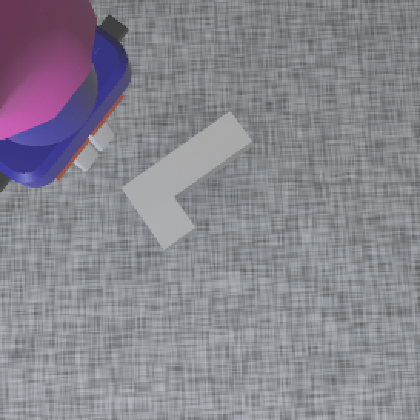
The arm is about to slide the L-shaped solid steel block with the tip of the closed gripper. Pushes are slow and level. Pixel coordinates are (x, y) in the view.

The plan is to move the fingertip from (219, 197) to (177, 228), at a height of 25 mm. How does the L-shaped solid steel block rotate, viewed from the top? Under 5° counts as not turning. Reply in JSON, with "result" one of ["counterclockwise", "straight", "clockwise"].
{"result": "clockwise"}
